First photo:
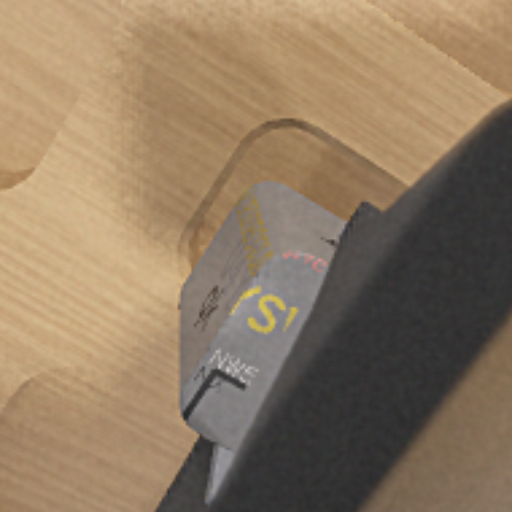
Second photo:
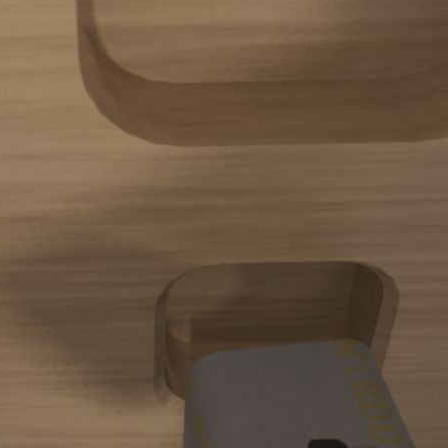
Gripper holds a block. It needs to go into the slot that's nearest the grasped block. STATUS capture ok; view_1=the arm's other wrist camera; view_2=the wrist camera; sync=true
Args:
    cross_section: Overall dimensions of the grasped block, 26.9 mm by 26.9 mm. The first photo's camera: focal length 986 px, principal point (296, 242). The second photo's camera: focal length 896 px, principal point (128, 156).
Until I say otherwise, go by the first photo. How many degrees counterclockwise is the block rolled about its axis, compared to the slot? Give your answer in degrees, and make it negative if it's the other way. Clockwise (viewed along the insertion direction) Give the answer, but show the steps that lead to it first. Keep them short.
Across its leading end, its midline runs from (238, 350) to (331, 212)
Matched to the slot, that would run from (238, 350) to (331, 212)
So it's rolled about 0°
=> 0

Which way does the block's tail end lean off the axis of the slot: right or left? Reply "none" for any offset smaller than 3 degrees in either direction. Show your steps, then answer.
Leading end at (284, 282)
10 mm back along its center line: (291, 305)
If it were straight, that would be at (283, 305)
The difference has a component of 7.4 px right
At about 6.78 px/mm, that's 7.4 / 6.78 = 1.1 mm
Its tail end leans asin(1.1 / 10) = 6° that way, so its leading end points left
=> Right

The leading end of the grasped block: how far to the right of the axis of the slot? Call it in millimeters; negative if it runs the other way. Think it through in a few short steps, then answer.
Leading end at (284, 282), slot at (302, 244)
Gap along the axis ≈ 7.4 mm
Pushed straight in, it lands at (284, 267)
Its miss has a component of 18.2 px left
Scale that way ≈ 6.11 px/mm
Offset = 18.2 / 6.11 = 3.0 mm
=> -3.0

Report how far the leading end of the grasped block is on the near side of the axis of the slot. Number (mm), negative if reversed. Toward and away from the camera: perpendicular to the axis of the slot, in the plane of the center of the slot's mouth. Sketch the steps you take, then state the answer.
The first photo: leading end at (284, 282), slot at (302, 244)
The second photo: leading end at (274, 409), slot at (271, 346)
Let g be the gap along the axis, d the offset away from the first photo's camera, and s the offset to the right in the first photo
s ≈ -3.0 mm
In the first photo it looks 5.9 mm out along the axis: 0.3 g + 0.95 d + 0.03 s = 5.9
In the second photo it looks 8.8 mm out along the axis: 0.77 g + 0.59 d - 0.23 s = 8.8
Solving: g = 7.5 mm, d = 3.9 mm
=> -3.9

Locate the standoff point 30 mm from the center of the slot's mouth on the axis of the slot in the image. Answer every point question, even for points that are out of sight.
(305, 311)

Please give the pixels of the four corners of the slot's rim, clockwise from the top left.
(273, 111), (437, 217), (329, 366), (169, 270)

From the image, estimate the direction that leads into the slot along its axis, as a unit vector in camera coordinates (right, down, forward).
[-0.01, -0.30, 0.95]

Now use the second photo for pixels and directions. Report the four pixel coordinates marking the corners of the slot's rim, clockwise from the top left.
(168, 273), (395, 268), (360, 409), (164, 415)

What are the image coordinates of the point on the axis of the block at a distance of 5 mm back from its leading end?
(283, 437)

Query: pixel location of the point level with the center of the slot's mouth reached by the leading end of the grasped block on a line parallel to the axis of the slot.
(267, 368)

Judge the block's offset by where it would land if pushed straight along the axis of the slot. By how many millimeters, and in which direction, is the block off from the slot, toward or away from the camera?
4.8 mm away from the camera
